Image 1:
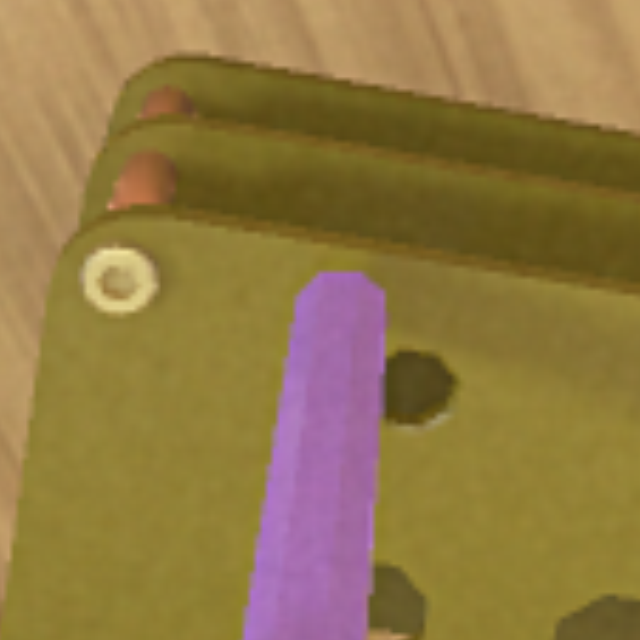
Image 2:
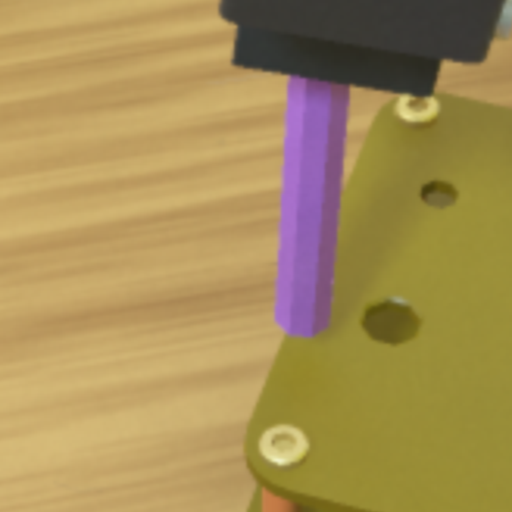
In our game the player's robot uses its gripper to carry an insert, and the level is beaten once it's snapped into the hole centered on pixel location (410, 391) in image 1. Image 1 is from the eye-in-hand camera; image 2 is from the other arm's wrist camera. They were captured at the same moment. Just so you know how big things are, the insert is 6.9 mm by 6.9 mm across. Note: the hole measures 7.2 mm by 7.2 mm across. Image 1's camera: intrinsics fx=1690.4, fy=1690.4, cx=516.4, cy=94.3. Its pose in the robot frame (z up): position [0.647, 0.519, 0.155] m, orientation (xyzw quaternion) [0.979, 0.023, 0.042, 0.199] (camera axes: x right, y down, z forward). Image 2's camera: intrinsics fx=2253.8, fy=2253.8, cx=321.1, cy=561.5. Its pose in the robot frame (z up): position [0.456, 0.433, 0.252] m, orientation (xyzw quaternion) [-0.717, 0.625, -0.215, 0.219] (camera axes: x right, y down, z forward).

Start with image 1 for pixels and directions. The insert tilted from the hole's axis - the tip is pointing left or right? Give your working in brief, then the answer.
Tip at (342, 307)
30 mm back along its center line: (314, 562)
If it were straight, that would be at (332, 553)
The difference has a component of 17.9 px left
At about 16.27 px/mm, that's 17.9 / 16.27 = 1.1 mm
Its tail end leans asin(1.1 / 30) = 2° that way, so its tip points right
Answer: Right

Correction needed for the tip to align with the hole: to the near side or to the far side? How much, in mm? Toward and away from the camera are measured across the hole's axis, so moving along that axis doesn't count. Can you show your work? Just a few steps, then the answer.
Image 1: tip at (342, 307), hole at (410, 391)
Image 2: tip at (302, 317), hole at (391, 320)
Let g be the gap along the axis, d the offset away from image 1's camera, and s the offset to the right in image 1
s ≈ -5.5 mm
In image 1 it looks -6.7 mm out along the axis: 0.55 g + 0.84 d + 0.03 s = -6.7
In image 2 it looks -0.6 mm out along the axis: 0.67 g - 0.01 d + 0.74 s = -0.6
Solving: g = 5.0 mm, d = -11.1 mm
Answer: 11.1 mm to the far side
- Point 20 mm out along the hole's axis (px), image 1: (415, 543)
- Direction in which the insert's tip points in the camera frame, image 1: [-0.04, -0.41, 0.91]
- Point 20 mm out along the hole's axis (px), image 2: (401, 210)
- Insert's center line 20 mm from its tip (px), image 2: (310, 208)
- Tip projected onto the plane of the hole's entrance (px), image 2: (301, 344)
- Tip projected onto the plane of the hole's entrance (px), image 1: (344, 275)

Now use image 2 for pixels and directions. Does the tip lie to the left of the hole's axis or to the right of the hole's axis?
Left

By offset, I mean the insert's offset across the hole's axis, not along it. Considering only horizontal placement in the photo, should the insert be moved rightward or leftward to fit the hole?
It should be moved rightward.
